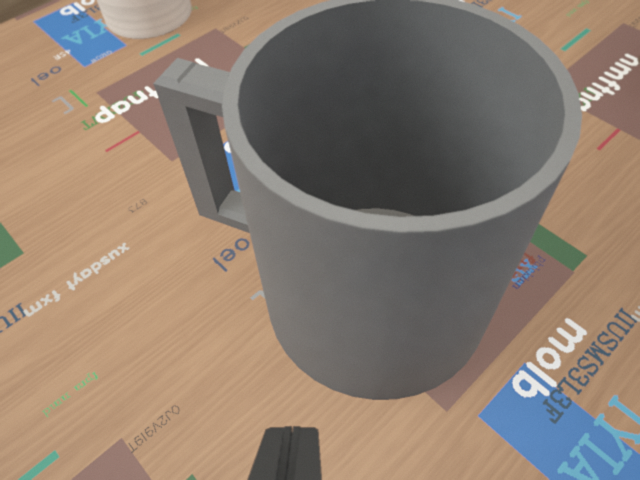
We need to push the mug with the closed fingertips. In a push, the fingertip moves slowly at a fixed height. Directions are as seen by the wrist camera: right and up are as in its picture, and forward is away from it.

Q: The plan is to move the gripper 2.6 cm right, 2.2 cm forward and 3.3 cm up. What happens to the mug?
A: It slides, and turns counterclockwise by about 10° (seen from above).

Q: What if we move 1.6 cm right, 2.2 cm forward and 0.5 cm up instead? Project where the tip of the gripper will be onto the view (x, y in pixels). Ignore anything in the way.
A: (358, 387)

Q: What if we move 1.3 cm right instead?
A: (352, 436)
